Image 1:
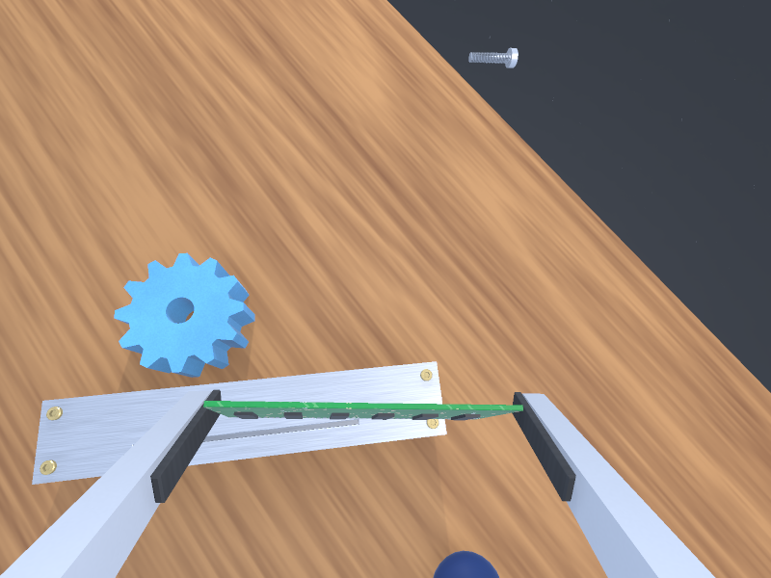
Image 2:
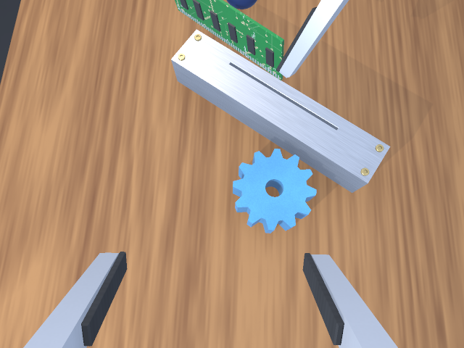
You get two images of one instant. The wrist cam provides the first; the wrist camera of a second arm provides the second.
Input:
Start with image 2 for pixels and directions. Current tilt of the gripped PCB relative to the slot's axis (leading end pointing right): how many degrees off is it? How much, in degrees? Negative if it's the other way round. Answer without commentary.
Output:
+7

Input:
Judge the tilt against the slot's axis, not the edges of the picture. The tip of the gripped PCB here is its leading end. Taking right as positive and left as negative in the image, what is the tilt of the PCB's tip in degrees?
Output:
7°

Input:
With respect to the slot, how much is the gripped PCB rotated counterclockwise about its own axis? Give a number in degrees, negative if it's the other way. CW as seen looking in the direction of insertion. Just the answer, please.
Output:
-6

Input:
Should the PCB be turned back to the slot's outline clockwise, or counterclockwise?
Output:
counterclockwise

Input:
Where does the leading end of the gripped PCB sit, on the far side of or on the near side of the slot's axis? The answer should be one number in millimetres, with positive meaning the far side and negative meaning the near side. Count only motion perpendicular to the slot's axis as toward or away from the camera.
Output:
+18.7

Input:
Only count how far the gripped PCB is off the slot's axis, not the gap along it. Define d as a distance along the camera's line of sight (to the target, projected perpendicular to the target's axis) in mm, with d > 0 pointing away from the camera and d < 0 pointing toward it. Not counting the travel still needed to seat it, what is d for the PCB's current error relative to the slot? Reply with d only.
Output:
18.7

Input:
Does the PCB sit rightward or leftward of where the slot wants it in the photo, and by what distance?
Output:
Leftward, 40.5 mm

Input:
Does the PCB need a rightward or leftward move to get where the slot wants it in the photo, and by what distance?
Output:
Rightward, 40.5 mm
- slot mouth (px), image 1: [249, 434]
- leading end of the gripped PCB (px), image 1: [359, 416]
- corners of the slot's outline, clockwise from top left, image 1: [137, 444], [353, 419], [354, 424], [137, 449]
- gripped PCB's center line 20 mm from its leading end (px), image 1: [366, 411]
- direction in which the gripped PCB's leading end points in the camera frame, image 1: [-0.18, 0.35, 0.92]
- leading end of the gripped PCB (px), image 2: [227, 42]
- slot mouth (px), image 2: [282, 95]
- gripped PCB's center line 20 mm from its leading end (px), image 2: [223, 21]
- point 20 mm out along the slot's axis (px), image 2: [286, 79]
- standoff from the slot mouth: 25.2 mm
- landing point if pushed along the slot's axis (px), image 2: [228, 65]
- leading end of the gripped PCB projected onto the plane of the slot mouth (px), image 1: [358, 416]
